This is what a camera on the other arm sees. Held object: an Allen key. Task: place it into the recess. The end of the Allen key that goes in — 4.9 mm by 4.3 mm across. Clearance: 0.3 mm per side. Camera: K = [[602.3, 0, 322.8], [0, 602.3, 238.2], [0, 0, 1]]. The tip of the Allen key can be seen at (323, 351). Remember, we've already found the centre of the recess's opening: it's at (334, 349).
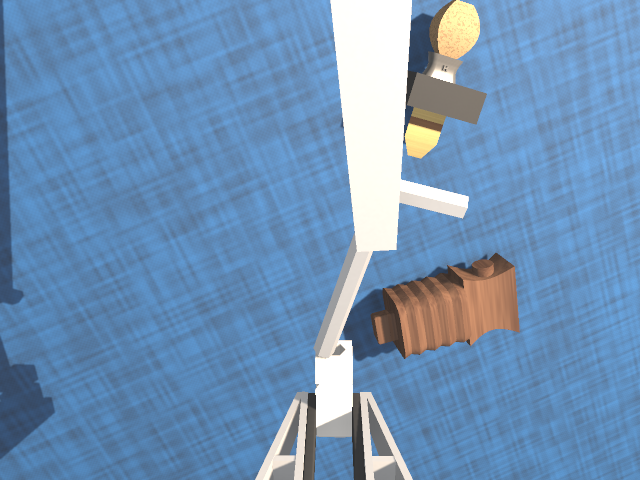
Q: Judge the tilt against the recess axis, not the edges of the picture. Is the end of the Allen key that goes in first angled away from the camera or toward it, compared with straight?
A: away
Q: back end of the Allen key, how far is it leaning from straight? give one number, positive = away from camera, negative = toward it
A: -13°
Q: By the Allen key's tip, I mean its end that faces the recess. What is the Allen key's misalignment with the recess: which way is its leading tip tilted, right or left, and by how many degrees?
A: Left, 15 degrees
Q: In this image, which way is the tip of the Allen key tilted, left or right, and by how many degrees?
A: Left, 15 degrees
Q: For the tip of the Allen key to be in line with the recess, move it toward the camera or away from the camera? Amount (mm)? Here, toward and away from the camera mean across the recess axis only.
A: 2.0 mm away
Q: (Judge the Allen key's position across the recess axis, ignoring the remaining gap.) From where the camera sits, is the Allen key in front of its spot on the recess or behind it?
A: in front
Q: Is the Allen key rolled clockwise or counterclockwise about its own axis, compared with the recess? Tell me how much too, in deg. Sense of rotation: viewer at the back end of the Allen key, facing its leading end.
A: 0°
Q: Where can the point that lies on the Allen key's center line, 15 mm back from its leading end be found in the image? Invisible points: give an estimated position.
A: (340, 304)
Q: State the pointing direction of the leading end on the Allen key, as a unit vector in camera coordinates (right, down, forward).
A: [-0.25, 0.79, 0.56]
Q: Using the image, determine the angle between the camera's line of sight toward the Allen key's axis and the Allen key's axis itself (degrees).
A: 46
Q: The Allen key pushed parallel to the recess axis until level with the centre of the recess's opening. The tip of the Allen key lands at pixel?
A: (323, 354)
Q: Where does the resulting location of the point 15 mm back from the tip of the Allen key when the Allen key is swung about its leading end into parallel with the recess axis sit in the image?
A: (322, 293)
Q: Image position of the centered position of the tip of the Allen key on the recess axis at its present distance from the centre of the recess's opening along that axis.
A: (334, 346)
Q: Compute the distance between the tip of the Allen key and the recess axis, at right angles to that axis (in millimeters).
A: 3.2
